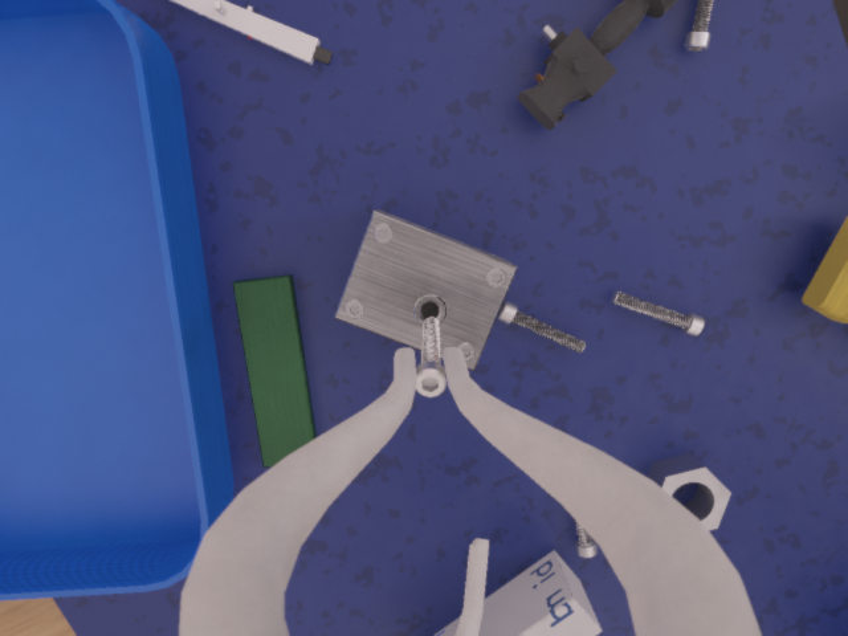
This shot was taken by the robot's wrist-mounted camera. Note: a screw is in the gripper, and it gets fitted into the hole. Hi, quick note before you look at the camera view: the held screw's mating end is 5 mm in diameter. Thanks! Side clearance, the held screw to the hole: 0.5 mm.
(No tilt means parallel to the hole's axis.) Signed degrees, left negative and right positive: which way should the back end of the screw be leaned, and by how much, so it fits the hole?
+2°
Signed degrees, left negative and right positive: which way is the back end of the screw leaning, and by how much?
-2°
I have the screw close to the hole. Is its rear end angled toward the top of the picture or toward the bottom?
Bottom
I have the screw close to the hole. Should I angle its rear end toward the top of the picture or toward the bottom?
Top
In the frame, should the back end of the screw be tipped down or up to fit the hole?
up
